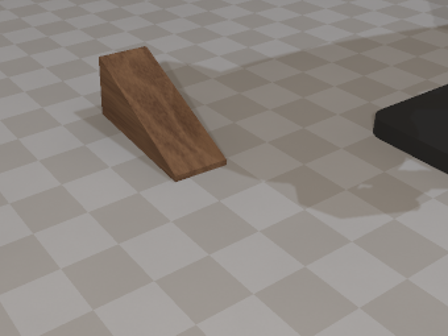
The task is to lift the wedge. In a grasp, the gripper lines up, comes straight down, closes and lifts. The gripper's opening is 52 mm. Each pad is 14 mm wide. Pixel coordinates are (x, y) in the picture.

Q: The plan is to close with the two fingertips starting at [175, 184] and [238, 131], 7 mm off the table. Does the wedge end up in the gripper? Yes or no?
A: No
